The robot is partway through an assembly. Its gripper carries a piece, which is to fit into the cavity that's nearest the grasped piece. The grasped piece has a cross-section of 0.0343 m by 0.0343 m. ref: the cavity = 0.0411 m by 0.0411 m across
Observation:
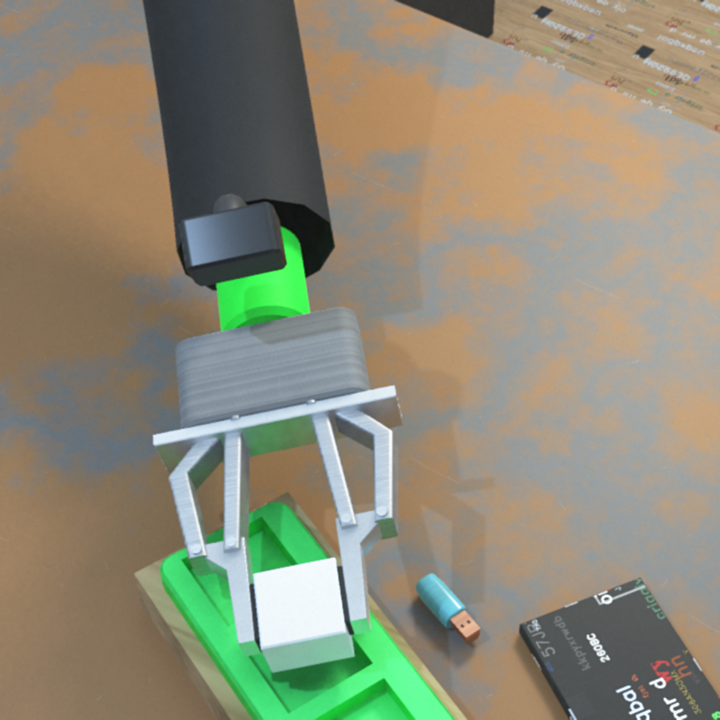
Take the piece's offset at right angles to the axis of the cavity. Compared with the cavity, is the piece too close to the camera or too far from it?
Too far
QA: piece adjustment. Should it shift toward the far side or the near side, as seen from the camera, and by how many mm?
Near side, 6.5 mm
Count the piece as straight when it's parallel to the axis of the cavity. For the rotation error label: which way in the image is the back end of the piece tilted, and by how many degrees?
Left, 8°
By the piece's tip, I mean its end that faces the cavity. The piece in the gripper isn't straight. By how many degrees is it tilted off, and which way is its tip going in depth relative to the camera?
5°, tip away from the camera
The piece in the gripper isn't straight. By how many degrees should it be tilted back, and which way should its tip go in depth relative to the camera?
5°, tip toward the camera
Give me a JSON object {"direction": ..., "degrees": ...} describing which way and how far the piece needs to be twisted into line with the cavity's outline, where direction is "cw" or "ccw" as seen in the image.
{"direction": "ccw", "degrees": 26}
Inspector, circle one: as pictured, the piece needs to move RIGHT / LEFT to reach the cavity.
Left
